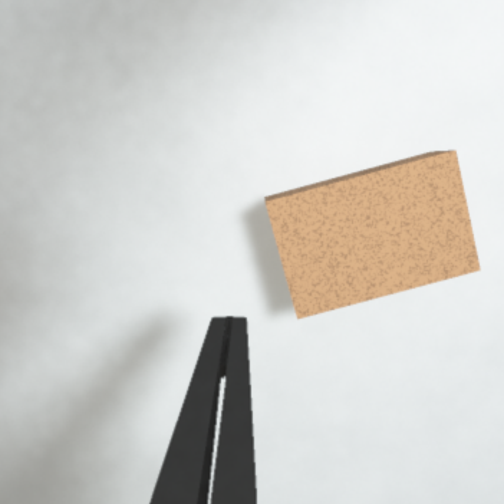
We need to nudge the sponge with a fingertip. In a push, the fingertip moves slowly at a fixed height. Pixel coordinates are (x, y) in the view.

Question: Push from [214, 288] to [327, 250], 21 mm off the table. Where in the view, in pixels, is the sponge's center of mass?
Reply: [367, 231]

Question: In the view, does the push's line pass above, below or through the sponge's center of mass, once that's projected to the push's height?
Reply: Through it

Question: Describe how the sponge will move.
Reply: It slides along with almost no turn.
